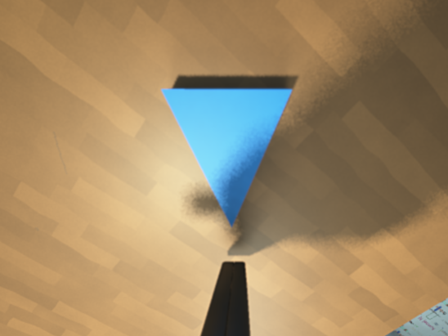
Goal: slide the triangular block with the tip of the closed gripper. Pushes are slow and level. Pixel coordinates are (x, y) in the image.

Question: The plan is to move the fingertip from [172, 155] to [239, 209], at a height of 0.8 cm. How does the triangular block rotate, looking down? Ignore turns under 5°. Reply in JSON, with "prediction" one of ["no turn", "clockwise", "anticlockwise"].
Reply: {"prediction": "anticlockwise"}
